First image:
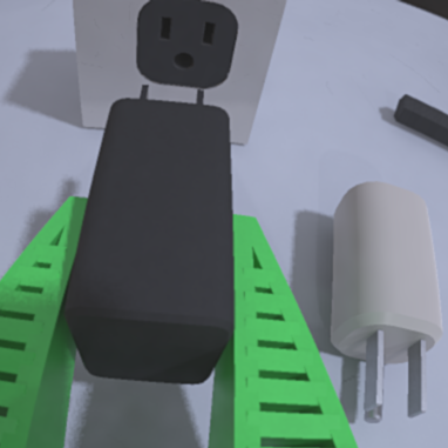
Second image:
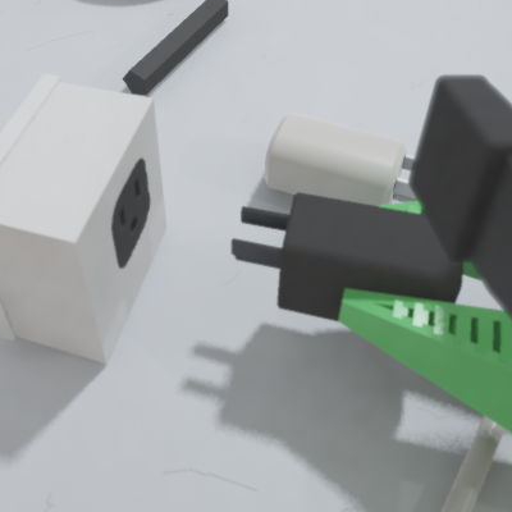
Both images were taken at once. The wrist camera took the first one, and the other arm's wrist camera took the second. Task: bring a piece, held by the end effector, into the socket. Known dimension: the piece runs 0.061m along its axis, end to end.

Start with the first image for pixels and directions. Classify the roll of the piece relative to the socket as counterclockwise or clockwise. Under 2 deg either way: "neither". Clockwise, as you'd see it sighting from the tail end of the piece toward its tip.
neither
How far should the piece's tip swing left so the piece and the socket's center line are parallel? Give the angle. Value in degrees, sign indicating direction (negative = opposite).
-2
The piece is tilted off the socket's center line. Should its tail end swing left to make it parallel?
Yes
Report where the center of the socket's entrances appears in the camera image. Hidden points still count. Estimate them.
x=185, y=45
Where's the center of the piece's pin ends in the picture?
x=170, y=113
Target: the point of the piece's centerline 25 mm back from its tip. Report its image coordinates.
x=162, y=188
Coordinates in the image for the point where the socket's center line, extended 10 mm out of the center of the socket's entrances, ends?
x=182, y=61
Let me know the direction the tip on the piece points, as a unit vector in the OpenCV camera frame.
[0.04, -0.88, 0.48]
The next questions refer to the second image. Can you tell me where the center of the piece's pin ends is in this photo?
x=236, y=240
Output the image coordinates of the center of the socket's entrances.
x=132, y=213
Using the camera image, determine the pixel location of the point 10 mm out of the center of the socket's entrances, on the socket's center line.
x=161, y=220
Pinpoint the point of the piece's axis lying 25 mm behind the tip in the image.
x=319, y=257
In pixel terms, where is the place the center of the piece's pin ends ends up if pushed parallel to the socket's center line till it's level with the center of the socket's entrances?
x=131, y=216
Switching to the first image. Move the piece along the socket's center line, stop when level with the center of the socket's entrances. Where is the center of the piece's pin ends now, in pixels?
x=182, y=45
